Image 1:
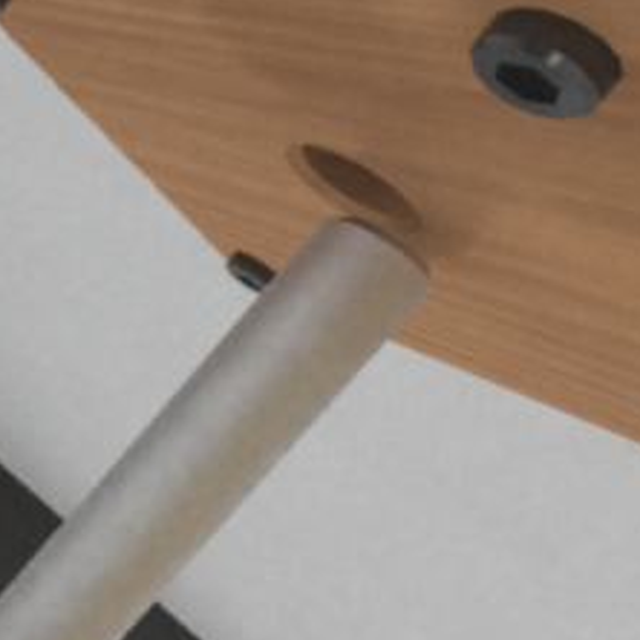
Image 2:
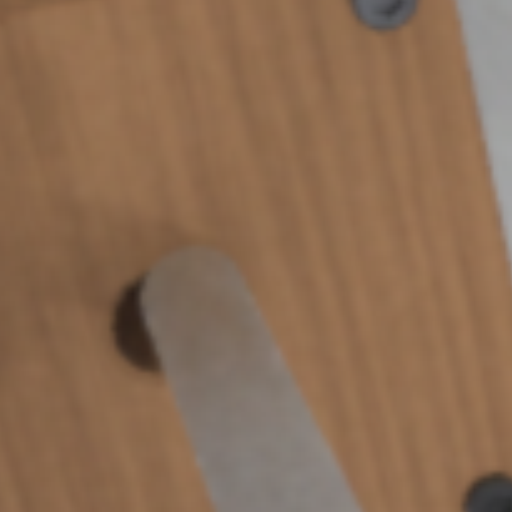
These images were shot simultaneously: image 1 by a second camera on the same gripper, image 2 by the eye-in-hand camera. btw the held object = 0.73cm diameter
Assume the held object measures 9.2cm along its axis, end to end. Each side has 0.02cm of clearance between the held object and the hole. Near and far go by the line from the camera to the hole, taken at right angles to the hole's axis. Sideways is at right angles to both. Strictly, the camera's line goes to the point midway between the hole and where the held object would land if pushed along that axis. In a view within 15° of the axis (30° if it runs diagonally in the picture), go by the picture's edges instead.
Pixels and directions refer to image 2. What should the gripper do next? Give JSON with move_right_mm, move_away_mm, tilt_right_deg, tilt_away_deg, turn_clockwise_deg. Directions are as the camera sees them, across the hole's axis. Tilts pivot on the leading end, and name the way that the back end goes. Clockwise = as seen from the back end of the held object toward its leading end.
{"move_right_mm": -2.6, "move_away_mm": 2.4, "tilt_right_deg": 1, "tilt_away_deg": -2, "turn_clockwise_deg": 0}
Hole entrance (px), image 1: (351, 189)
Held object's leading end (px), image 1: (384, 246)
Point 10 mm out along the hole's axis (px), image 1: (241, 324)
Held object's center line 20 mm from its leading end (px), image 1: (157, 505)
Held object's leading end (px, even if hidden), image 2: (190, 291)
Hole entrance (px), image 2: (166, 326)
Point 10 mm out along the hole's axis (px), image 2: (188, 379)
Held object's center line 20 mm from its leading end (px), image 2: (243, 411)
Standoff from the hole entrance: 2 mm
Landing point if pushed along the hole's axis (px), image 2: (186, 282)
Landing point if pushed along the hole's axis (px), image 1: (405, 220)
